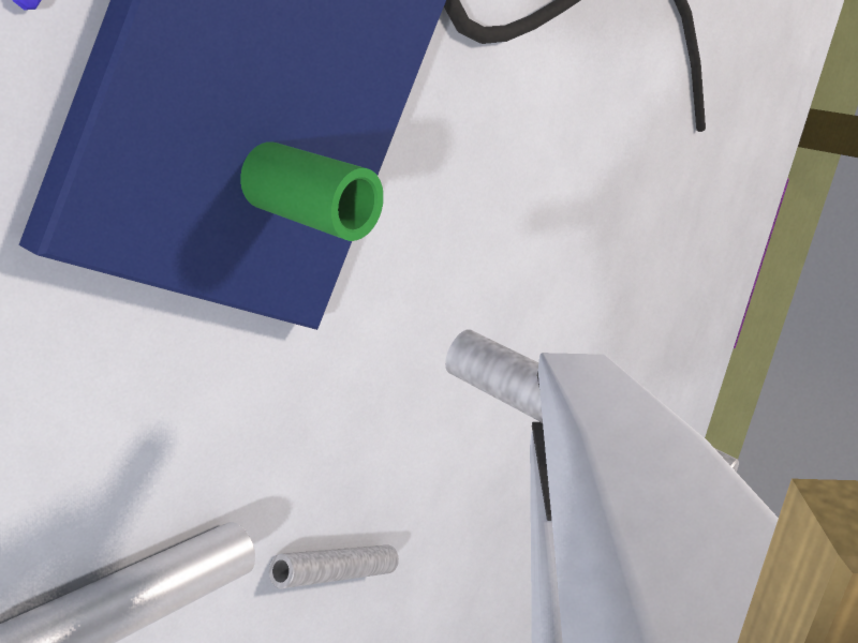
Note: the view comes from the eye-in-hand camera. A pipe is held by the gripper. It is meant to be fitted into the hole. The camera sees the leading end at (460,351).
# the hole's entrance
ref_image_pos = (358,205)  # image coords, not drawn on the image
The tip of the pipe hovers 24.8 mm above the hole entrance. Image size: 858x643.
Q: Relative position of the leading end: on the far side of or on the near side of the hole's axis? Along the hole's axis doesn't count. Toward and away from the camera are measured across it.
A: Far side
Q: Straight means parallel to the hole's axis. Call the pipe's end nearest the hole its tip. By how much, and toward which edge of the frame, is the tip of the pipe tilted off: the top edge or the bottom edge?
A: 3° toward the top edge
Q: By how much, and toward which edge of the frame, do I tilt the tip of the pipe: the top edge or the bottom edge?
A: 3° toward the bottom edge
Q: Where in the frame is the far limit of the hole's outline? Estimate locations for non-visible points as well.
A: (373,212)
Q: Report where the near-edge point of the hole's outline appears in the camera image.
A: (342,197)
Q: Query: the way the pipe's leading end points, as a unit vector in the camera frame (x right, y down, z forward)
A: [-0.77, -0.38, 0.51]
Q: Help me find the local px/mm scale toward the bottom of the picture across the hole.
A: 4.8
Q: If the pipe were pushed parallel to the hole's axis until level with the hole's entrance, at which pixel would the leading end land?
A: (376,315)
